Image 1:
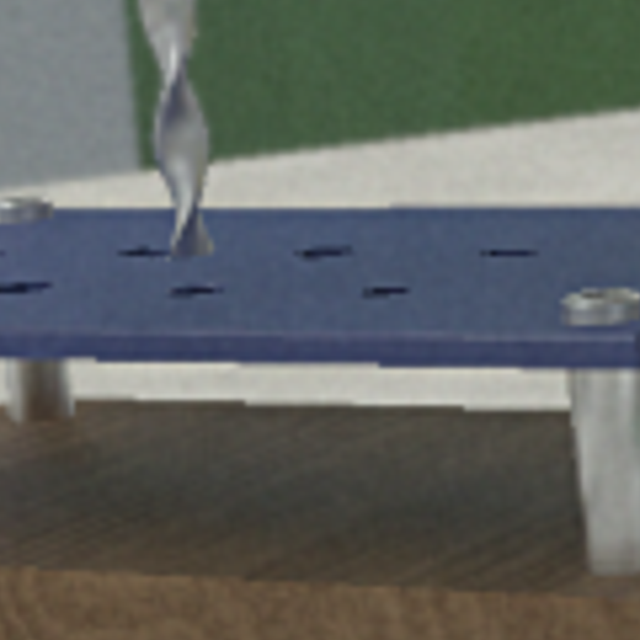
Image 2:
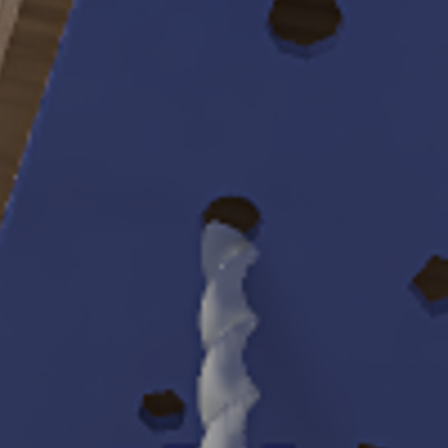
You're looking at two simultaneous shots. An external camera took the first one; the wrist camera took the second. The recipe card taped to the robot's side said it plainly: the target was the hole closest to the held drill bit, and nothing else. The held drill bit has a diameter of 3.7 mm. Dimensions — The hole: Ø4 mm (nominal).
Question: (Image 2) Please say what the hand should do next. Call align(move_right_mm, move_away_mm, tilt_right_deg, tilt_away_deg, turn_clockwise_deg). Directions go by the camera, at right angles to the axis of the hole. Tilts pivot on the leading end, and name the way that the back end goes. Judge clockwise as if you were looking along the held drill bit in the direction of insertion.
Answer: align(0.1, 0.0, 0, 0, 0)
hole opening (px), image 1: [196, 289]
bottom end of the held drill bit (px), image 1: [192, 255]
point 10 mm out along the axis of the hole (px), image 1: [181, 141]
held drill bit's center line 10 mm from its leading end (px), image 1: [177, 106]
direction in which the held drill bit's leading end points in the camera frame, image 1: [0.10, 0.99, 0.10]
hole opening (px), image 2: [231, 223]
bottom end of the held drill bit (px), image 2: [229, 239]
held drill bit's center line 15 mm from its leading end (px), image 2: [229, 349]
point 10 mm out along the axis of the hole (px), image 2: [231, 293]
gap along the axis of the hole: 2.4 mm
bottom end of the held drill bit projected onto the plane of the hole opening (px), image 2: [229, 223]
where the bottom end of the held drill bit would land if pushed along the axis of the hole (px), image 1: [195, 290]
